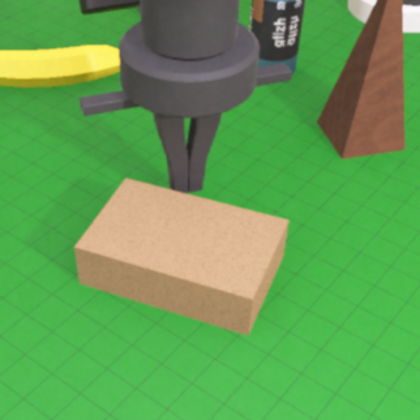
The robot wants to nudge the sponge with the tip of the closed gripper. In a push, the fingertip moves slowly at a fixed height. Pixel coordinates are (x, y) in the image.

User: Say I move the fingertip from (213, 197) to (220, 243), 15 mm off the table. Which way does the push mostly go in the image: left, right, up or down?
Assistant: down

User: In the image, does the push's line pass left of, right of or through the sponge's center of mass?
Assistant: Right of it

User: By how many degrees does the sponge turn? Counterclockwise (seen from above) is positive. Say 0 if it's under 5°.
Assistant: -20
